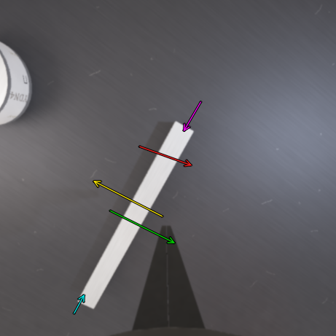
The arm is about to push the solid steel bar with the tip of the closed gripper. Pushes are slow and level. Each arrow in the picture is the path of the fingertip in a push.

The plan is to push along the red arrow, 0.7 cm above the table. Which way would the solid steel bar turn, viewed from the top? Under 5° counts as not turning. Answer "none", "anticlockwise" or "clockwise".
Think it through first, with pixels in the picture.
The push goes from (139, 146) to (190, 165).
In the picture, it goes mostly right.
The center of mass is at (132, 218).
The push's line passes above the center of mass.
Pushing right, above the center of mass, turns it clockwise.
Answer: clockwise
